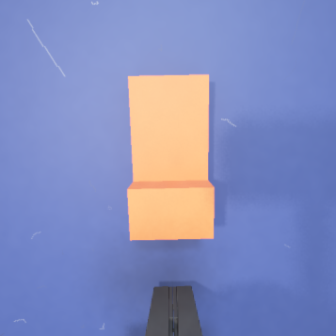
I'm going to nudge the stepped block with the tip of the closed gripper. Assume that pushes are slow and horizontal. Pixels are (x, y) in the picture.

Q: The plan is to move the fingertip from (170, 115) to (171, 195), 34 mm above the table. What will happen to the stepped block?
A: It slides along with almost no turn.
